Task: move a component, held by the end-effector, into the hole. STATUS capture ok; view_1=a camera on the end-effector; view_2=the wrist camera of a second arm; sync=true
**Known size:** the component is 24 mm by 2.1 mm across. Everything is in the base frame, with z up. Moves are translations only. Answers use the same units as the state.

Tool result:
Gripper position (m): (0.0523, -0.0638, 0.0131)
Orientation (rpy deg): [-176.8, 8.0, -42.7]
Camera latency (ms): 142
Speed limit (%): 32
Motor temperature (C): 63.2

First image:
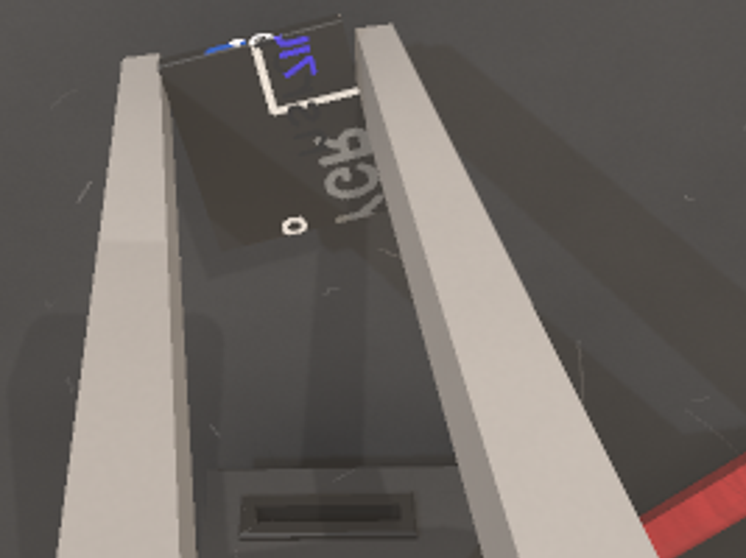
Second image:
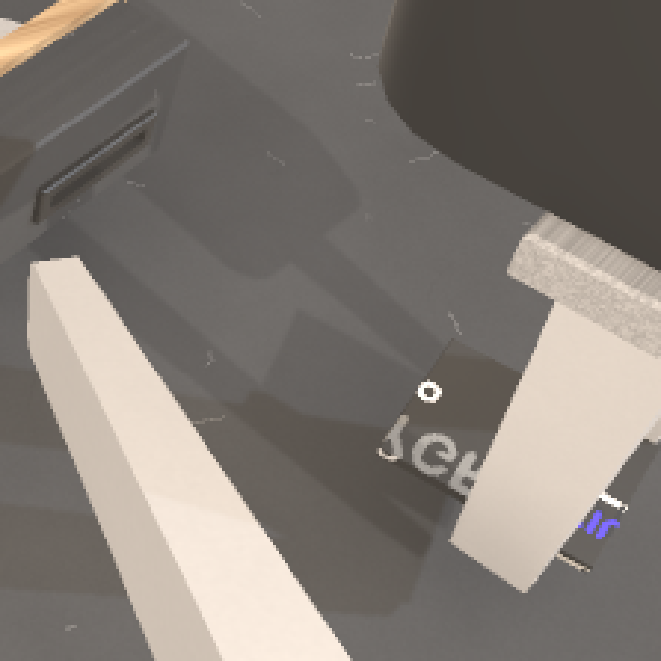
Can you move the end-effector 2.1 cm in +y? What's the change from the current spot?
(0.0000, 0.0210, 0.0000)
